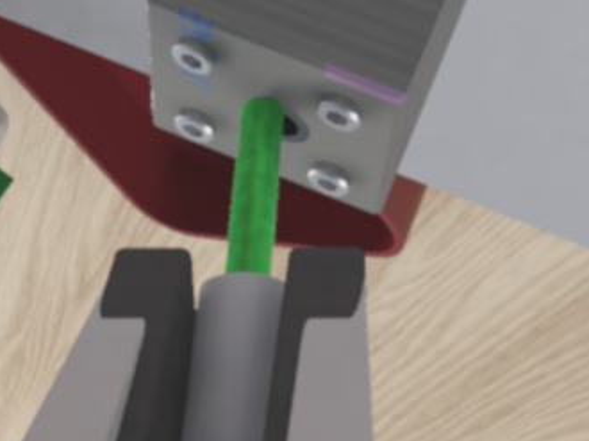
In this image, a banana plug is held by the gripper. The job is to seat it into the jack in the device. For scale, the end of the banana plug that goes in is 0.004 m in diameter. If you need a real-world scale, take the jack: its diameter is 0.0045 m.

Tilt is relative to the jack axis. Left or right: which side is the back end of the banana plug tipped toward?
Right
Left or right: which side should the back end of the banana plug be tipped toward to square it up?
Left
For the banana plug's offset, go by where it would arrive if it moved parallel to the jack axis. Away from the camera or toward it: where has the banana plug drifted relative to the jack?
Toward it
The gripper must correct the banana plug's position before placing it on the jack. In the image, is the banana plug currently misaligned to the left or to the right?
To the left
